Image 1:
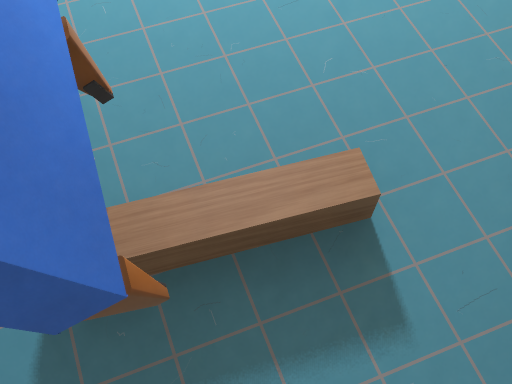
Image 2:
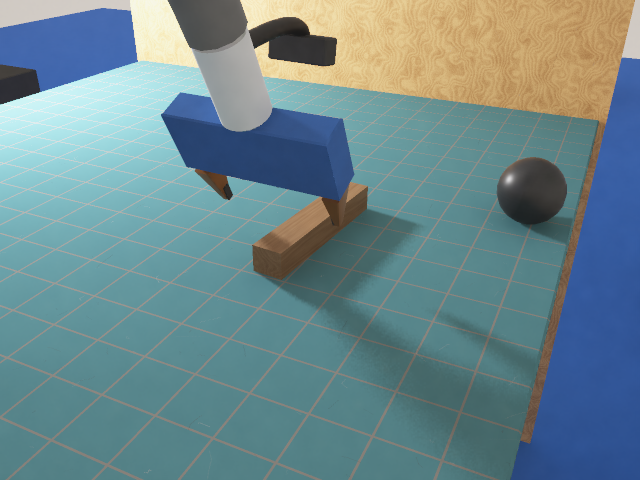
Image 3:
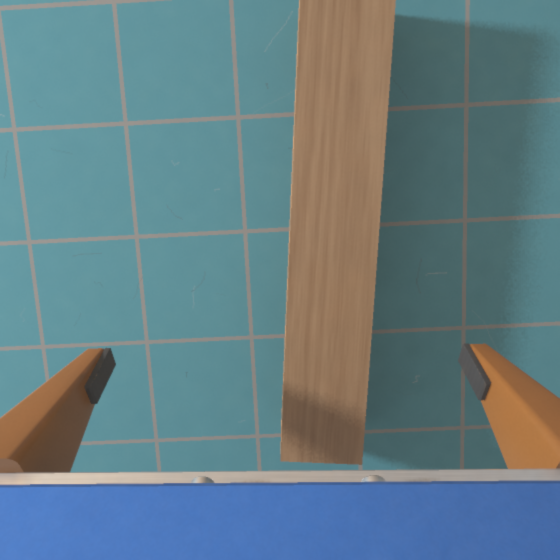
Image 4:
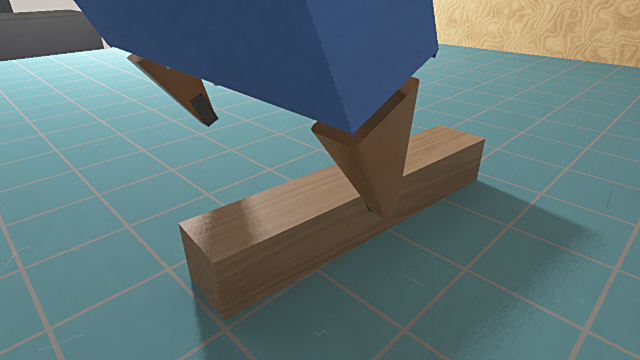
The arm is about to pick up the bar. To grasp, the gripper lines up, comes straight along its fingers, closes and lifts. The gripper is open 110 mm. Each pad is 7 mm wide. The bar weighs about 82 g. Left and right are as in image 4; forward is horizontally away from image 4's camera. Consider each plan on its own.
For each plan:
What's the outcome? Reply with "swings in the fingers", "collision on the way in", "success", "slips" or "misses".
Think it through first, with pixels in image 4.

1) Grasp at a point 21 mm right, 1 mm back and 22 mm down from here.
Open fingertips: (257, 161) and (429, 255)
Their height above the table: 20 mm
Way in: clear.
The fingers overlap it by 9 mm from their tips.
Width at the pads: 30 mm
Once gripped, the pads press on it head-on.
Weight: about 82 g
Center of mass: (361, 196)
The pads can hold that.
Answer: success

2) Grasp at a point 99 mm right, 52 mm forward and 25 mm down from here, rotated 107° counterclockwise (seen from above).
Open fingertips: (431, 198) and (476, 126)
Their height above the table: 17 mm
Way in: clear.
The fingers overlap it by 12 mm from their tips.
They meet a corner or a slope.
That's too steep for friction to hold.
Answer: slips

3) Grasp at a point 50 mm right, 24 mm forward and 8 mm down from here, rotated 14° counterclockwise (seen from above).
Open fingertips: (294, 126) and (501, 174)
Their height above the table: 34 mm
Way in: clear.
Between the pads: nothing. They close 7 mm short of it.
Answer: misses

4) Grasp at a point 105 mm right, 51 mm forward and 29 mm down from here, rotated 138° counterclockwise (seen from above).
Open fingertips: (441, 128) and (511, 213)
Their height above the table: 13 mm
Way in: clear.
The fingers overlap it by 15 mm from their tips.
They meet a corner or a slope.
That's too steep for friction to hold.
Answer: slips

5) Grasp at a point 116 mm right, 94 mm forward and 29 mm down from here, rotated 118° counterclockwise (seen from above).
Open fingertips: (461, 169) and (464, 111)
Their height above the table: 13 mm
Way in: a finger hits the bar at (465, 153).
Answer: collision on the way in

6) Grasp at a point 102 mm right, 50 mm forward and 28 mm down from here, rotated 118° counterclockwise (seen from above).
Open fingertips: (462, 209) and (466, 129)
Their height above the table: 14 mm
Way in: clear.
The fingers overlap it by 15 mm from their tips.
They meet a corner or a slope.
That's too steep for friction to hold.
Answer: slips
